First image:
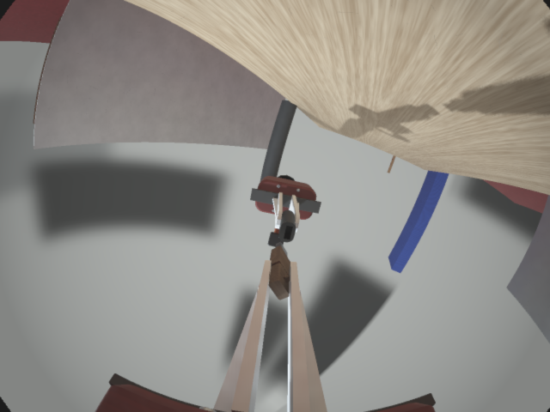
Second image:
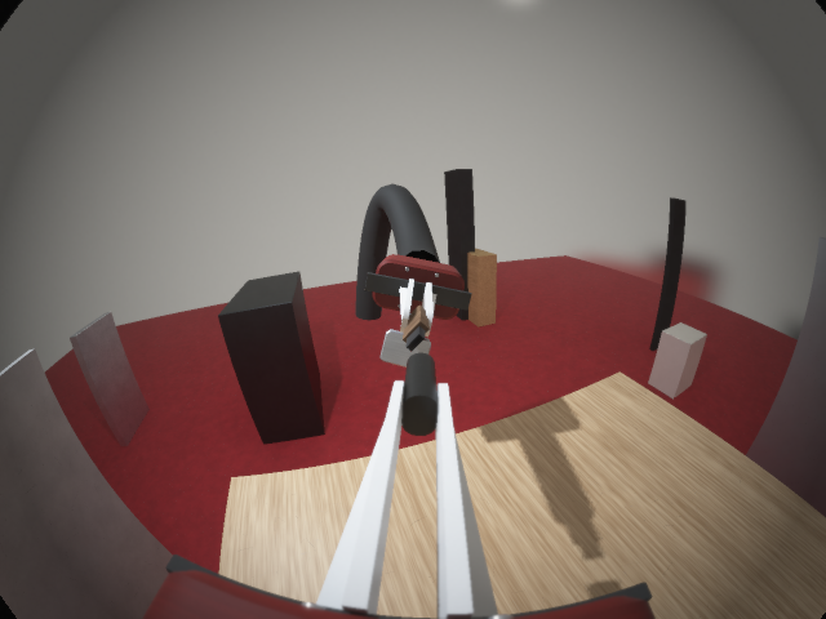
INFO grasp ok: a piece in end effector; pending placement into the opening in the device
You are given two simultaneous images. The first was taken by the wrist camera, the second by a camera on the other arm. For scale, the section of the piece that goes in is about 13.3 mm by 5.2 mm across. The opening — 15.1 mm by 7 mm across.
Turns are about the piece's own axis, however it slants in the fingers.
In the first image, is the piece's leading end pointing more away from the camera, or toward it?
Away
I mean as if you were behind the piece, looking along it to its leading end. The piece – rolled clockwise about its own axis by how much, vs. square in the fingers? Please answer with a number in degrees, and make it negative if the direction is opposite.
-31
